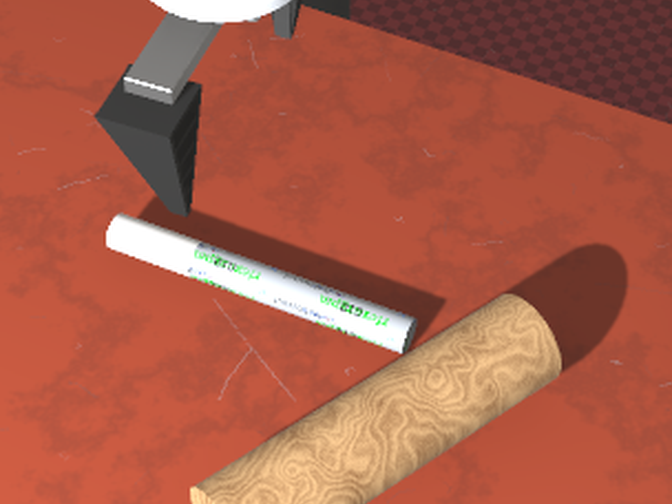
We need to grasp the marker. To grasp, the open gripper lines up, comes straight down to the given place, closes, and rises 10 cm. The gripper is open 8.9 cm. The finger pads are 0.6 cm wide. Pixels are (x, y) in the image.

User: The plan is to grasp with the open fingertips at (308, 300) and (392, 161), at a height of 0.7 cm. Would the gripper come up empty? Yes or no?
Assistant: Yes
